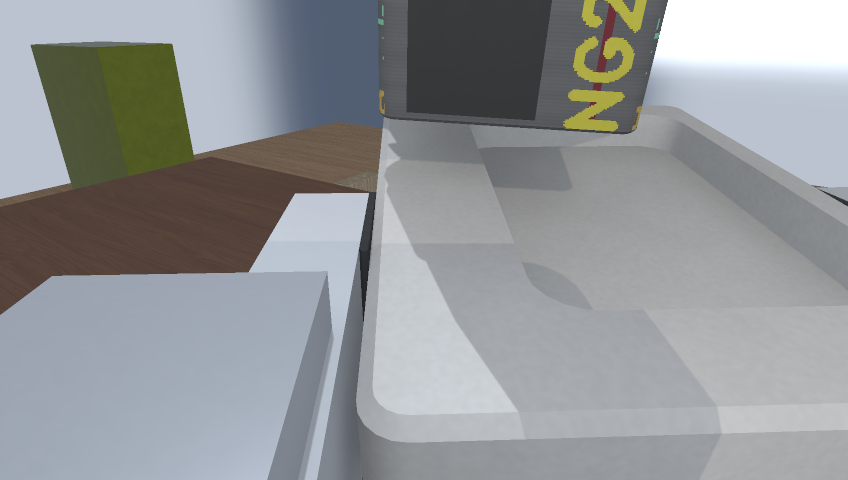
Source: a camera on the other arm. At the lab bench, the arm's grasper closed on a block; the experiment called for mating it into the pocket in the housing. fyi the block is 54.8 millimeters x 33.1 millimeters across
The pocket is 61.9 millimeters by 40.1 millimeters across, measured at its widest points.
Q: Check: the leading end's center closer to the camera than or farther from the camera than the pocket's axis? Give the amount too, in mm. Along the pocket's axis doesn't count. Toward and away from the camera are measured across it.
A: farther, 17.3 mm

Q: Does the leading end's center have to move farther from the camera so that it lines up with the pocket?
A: no

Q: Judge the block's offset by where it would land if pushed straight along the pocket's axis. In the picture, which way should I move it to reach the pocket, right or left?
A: right

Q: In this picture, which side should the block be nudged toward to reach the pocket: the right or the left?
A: It should be nudged toward the right.

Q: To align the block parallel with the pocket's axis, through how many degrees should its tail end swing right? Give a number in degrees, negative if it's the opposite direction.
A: -2

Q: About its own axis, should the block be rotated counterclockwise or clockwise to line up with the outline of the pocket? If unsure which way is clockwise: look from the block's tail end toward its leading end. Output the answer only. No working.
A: counterclockwise

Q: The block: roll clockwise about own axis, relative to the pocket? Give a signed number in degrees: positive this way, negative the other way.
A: 9

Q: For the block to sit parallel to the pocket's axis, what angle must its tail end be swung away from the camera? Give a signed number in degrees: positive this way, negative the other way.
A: 1

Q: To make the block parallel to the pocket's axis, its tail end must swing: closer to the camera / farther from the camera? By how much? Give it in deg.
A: farther, 1°
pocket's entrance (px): x=628, y=176
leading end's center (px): x=501, y=77
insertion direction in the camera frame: [0.00, 0.87, 0.49]
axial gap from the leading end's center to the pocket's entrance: 9.0 mm
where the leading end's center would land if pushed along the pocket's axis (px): x=498, y=128
